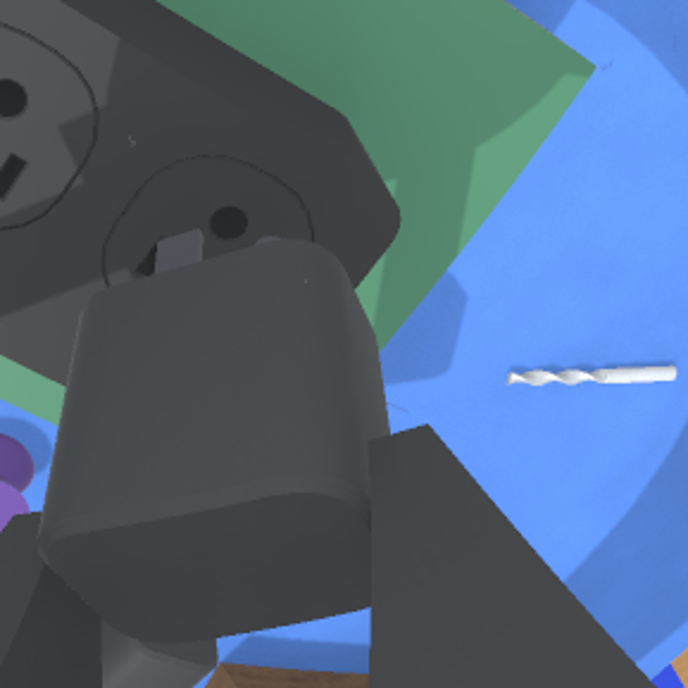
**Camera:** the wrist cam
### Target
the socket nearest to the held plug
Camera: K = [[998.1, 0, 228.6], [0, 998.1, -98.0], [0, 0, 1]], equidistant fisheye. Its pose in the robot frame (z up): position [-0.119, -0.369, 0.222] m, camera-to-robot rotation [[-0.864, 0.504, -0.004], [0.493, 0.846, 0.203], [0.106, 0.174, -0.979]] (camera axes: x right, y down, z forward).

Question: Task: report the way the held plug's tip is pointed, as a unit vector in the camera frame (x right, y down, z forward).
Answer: [0.01, -0.34, 0.94]
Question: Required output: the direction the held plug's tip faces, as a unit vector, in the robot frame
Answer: [-0.19, -0.09, -0.98]
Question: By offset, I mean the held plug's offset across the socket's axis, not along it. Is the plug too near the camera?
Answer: Yes
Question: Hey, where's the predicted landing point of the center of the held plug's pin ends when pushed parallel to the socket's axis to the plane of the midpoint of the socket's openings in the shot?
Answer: (223, 218)
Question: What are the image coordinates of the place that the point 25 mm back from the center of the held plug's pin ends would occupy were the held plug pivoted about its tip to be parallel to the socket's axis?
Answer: (254, 360)
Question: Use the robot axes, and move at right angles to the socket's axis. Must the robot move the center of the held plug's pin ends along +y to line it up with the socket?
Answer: yes
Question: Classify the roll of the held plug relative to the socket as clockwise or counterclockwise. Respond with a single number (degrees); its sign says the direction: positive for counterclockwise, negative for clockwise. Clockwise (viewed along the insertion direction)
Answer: -33
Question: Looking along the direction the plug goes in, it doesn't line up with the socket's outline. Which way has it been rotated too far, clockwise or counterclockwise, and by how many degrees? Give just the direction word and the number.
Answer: clockwise 33
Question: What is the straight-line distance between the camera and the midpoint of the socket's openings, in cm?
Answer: 15.8 cm
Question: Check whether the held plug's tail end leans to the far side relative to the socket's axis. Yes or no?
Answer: yes
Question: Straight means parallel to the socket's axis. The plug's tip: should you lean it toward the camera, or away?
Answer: away
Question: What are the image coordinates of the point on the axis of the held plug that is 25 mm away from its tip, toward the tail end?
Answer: (229, 386)
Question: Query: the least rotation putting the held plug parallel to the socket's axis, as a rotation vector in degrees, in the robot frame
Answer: [5, -11, 0]
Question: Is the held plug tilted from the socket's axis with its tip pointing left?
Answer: no
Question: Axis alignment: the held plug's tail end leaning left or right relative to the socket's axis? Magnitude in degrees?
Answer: 8° left
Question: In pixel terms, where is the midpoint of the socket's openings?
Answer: (208, 252)
